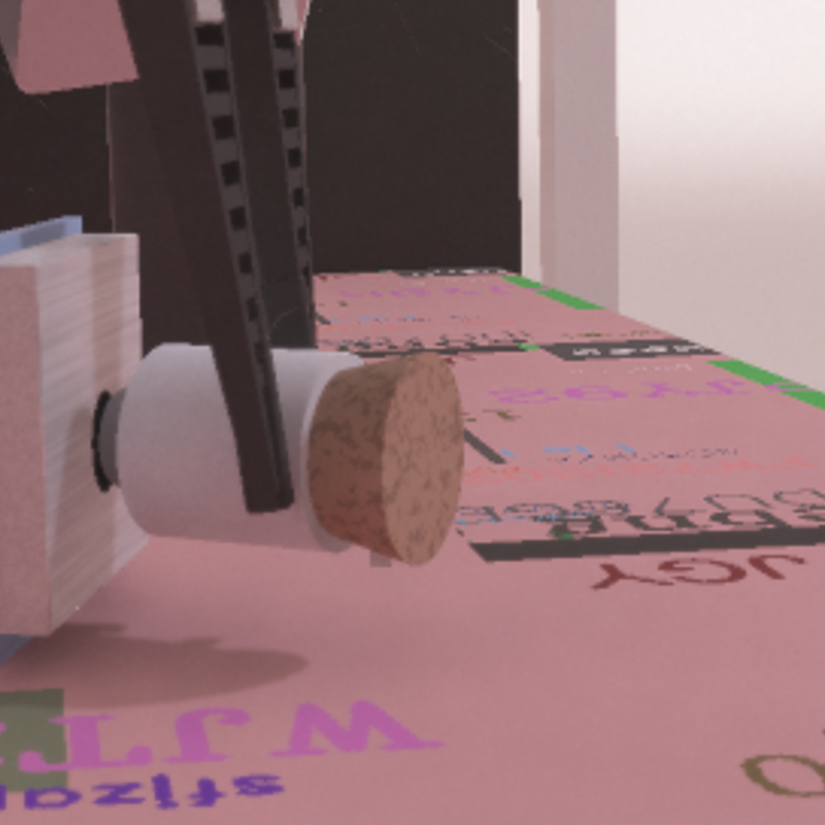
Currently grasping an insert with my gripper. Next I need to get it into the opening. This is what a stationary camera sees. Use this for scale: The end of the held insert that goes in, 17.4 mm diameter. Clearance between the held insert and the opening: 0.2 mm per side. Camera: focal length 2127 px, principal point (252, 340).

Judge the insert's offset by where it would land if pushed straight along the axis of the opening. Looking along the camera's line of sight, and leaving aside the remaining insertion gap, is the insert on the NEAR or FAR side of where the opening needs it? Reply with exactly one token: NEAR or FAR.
NEAR
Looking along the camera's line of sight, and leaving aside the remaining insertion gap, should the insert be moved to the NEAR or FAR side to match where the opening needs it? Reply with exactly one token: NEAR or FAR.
FAR
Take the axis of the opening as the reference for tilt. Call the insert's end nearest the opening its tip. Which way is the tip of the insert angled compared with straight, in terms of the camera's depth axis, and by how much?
Away from the camera, 16°
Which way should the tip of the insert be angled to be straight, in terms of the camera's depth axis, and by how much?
Toward the camera, 16°
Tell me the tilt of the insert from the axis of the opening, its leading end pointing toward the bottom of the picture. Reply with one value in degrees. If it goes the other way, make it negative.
-3
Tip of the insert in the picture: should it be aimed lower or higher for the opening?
lower
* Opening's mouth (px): (105, 441)
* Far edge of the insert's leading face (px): (148, 438)
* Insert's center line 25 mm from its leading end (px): (257, 446)
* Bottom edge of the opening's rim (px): (104, 493)
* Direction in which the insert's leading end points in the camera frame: [-0.89, -0.04, 0.45]
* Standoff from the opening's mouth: 5.2 mm
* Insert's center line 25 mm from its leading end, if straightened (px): (271, 437)
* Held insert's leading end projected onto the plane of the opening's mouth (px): (94, 437)
